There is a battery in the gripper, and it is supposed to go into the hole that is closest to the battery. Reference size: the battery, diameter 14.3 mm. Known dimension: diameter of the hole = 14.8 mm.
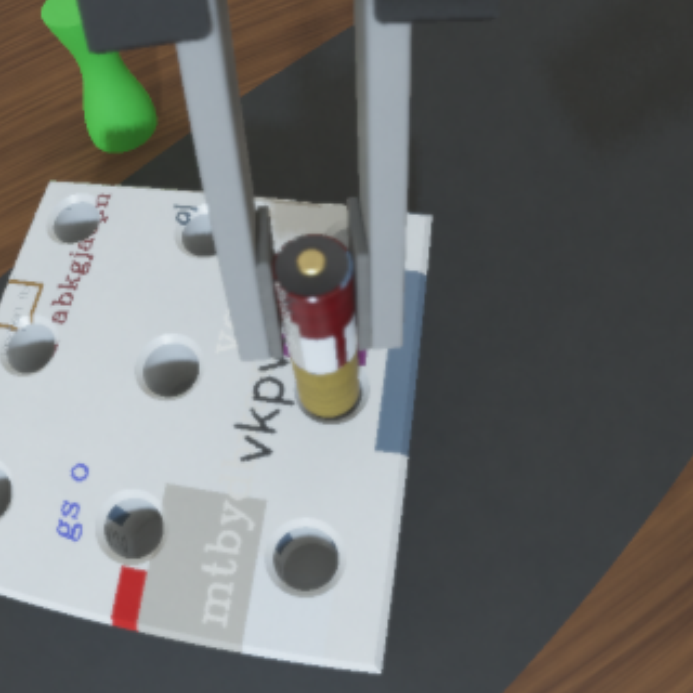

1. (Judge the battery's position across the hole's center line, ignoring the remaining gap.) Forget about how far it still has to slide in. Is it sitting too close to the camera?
Yes
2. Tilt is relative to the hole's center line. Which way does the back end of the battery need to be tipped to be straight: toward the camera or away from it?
The back end needs to be tipped toward the camera.
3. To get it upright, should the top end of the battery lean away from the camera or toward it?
toward
